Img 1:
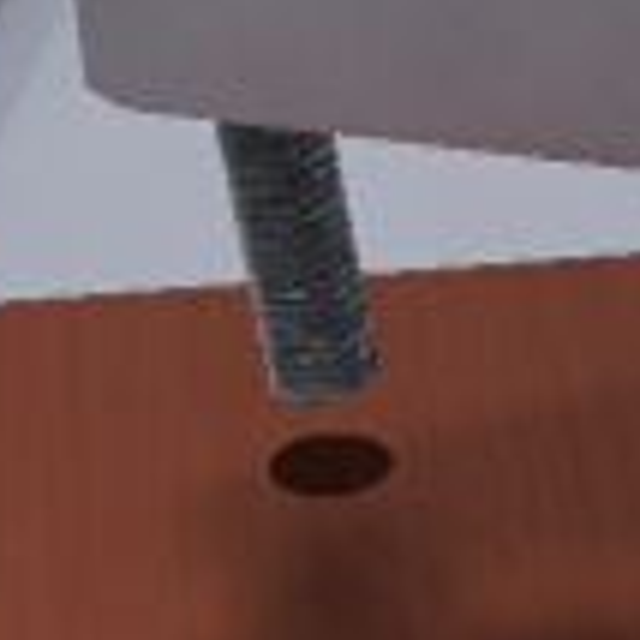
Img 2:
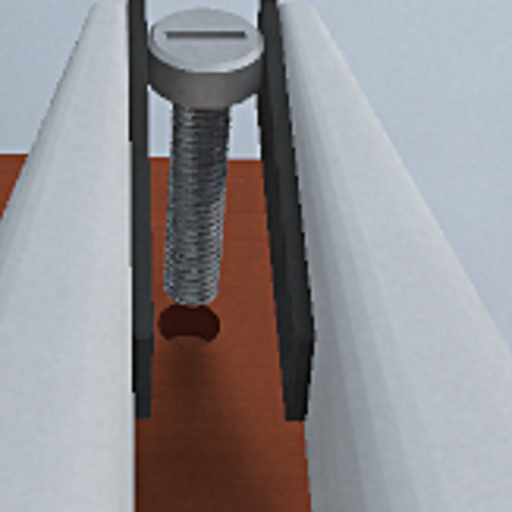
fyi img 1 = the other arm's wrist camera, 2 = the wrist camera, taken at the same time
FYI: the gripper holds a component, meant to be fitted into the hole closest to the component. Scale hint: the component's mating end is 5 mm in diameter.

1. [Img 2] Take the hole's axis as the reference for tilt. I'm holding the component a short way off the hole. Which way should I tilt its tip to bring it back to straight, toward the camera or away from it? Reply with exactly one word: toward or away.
away
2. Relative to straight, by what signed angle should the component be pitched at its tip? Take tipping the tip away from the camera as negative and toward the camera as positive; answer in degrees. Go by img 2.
-6.0°
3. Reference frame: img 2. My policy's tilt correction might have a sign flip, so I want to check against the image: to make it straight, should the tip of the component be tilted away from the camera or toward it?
The tip should be tilted away from the camera.
